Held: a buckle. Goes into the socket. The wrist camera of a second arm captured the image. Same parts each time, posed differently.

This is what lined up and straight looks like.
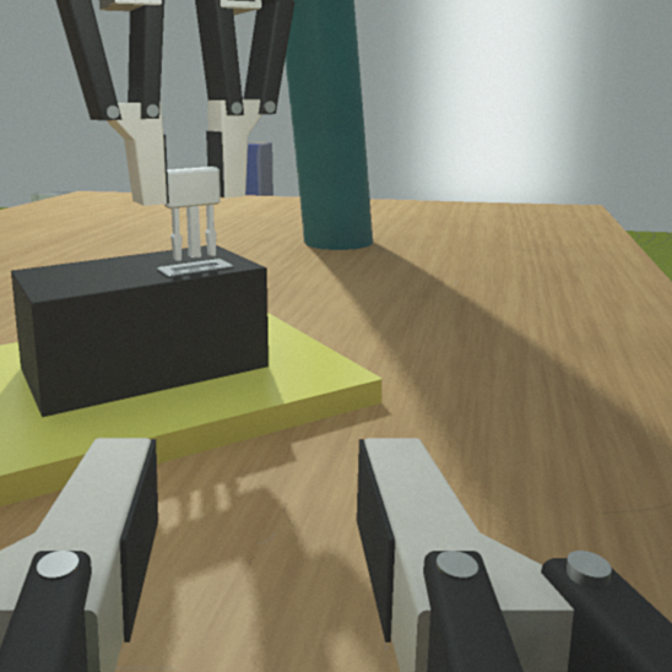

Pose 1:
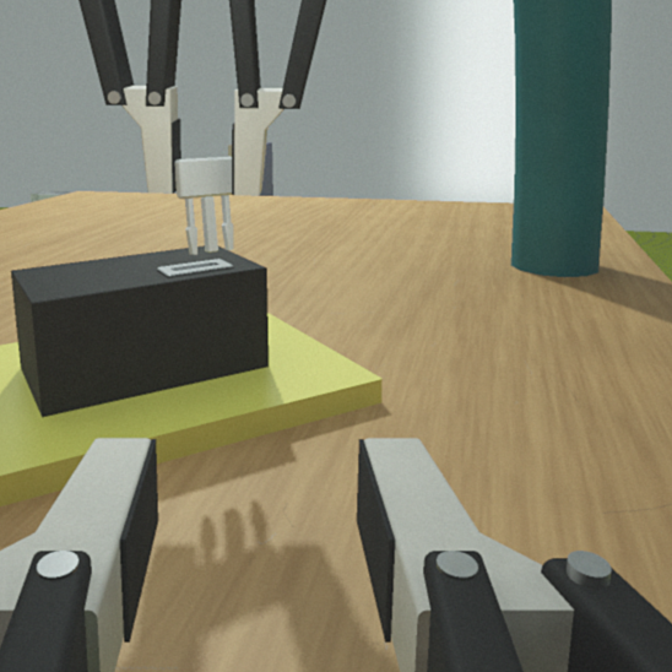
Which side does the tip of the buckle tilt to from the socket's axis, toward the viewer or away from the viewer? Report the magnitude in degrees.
8° toward
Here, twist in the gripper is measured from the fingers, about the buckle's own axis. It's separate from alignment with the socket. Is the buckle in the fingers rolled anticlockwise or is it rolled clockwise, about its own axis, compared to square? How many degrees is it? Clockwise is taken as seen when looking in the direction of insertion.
31° anticlockwise
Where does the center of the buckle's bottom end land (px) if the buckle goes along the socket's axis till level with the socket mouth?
(212, 275)

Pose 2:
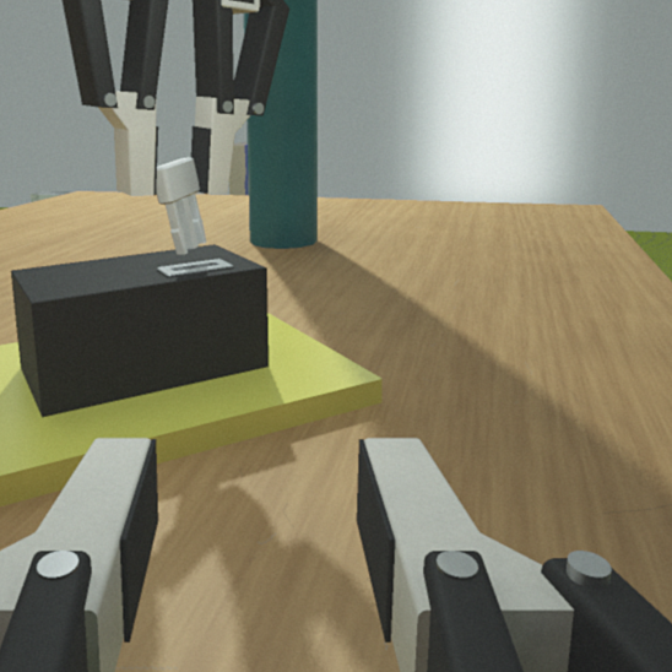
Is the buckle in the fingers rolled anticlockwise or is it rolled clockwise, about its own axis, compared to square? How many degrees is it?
29° anticlockwise
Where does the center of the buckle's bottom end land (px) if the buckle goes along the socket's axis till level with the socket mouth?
(192, 265)

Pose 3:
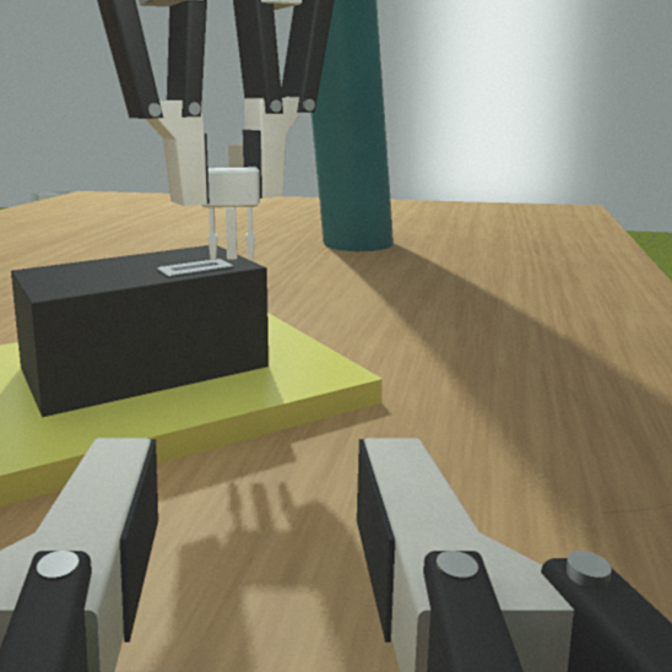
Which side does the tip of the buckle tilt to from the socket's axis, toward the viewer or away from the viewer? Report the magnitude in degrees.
0°
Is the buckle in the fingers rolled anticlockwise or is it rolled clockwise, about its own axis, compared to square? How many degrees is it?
30° clockwise
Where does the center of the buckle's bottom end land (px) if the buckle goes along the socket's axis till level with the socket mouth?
(232, 269)
